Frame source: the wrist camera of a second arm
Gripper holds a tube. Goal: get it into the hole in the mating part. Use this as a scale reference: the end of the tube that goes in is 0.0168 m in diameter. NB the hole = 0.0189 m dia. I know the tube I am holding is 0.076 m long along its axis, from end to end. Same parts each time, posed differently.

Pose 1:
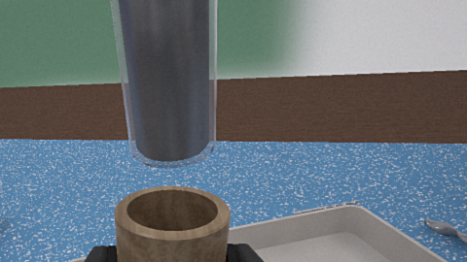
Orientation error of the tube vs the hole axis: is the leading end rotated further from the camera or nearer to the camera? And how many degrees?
6 deg further

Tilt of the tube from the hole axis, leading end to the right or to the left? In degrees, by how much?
5 deg right

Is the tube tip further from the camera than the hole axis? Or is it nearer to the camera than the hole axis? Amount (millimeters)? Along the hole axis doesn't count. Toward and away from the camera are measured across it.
4 mm further
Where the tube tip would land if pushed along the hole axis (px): [171, 200]

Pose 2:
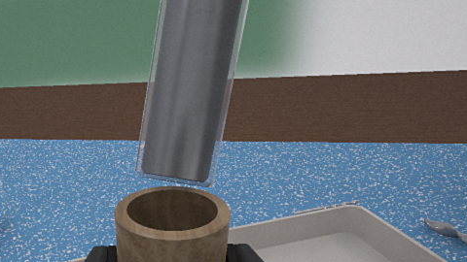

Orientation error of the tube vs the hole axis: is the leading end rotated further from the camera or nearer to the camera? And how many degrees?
22 deg nearer

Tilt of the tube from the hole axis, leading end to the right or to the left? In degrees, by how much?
8 deg left

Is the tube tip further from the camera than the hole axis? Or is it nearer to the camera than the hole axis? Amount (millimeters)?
5 mm further
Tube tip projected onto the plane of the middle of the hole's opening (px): [172, 198]

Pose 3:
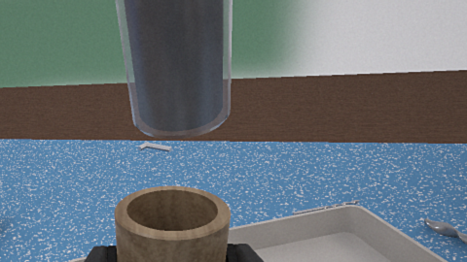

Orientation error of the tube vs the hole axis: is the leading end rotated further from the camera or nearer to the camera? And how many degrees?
9 deg further

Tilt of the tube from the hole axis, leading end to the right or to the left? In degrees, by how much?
6 deg right

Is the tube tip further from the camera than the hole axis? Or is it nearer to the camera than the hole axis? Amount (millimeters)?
2 mm nearer
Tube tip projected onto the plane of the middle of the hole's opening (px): [177, 213]

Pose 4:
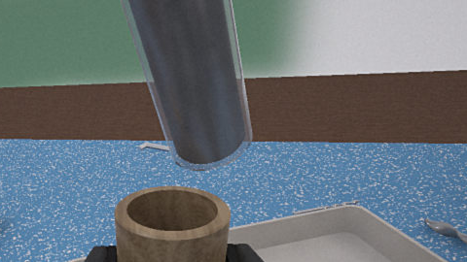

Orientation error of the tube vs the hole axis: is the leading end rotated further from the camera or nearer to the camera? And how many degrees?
14 deg further

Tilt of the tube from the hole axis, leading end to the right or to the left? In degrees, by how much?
16 deg right

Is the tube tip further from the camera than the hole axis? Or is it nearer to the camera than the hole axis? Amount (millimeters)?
8 mm further
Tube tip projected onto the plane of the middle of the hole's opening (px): [208, 192]

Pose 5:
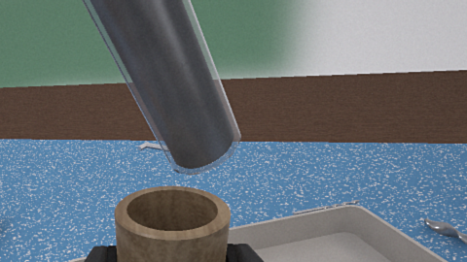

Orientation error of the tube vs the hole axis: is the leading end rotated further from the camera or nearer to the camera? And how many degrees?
13 deg further

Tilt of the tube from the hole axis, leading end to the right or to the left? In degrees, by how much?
25 deg right

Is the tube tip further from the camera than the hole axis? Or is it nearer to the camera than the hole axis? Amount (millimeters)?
15 mm further
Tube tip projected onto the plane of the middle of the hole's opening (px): [204, 180]

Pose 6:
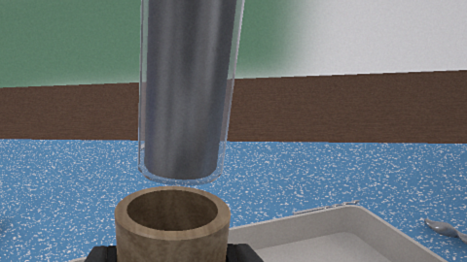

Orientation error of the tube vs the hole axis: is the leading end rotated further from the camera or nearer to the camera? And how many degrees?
5 deg nearer

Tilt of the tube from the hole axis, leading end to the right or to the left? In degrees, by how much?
2 deg left

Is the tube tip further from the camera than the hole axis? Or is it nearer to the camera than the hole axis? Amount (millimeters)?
1 mm further
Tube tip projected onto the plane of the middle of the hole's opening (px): [178, 205]

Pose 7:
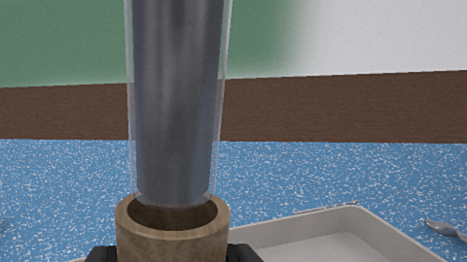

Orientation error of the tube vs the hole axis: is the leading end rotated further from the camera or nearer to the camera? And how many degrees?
0 deg

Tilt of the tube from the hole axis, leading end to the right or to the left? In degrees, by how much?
0 deg

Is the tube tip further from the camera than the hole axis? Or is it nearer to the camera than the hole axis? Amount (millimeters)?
0 mm
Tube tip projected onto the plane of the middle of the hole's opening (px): [171, 208]

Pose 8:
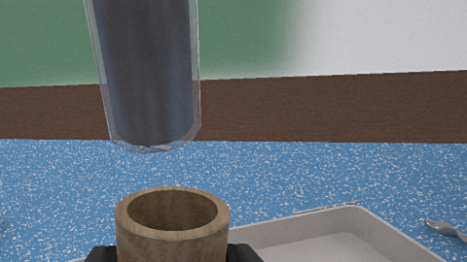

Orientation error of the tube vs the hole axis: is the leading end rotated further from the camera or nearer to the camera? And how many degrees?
9 deg further

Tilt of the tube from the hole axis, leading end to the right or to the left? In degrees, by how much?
6 deg right

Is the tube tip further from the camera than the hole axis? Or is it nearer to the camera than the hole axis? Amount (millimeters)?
0 mm
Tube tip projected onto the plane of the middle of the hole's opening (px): [155, 209]
